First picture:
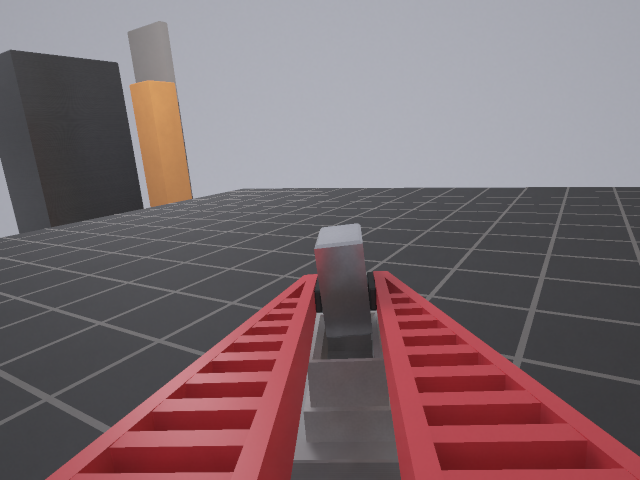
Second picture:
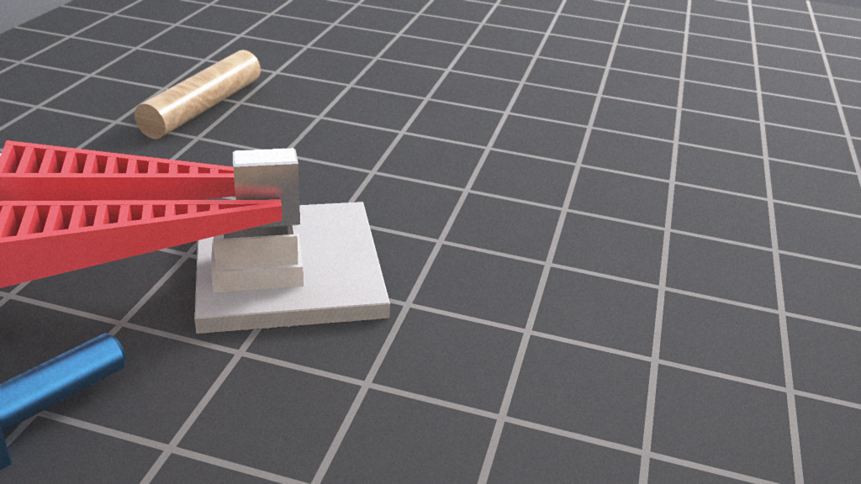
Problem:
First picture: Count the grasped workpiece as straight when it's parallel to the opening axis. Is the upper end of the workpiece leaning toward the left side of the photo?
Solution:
Yes
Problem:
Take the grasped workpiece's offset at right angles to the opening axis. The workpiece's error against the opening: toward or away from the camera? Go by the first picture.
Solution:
Away
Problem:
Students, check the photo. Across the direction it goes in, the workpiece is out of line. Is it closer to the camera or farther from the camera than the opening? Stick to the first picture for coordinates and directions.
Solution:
Farther
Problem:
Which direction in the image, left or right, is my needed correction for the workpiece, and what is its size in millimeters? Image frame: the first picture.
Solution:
Left, 1.2 mm
